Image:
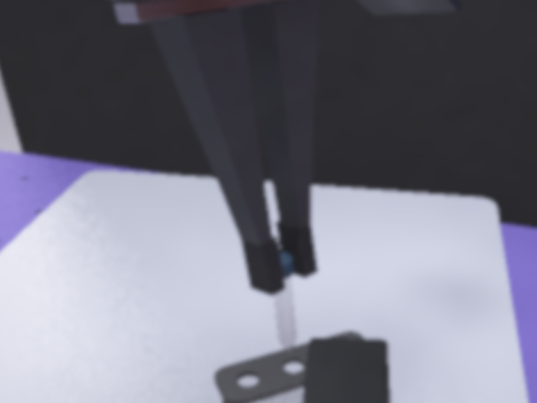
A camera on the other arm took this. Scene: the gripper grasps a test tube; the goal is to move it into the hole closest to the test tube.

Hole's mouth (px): (293, 364)
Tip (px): (288, 350)
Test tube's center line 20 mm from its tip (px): (285, 318)
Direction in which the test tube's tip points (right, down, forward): [0.00, 0.78, 0.62]
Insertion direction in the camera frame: [-0.04, 0.81, 0.59]
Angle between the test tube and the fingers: 10°
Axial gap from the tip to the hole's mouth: 7.2 mm
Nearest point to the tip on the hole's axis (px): (293, 353)
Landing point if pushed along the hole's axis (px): (289, 361)
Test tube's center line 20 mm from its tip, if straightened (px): (287, 317)
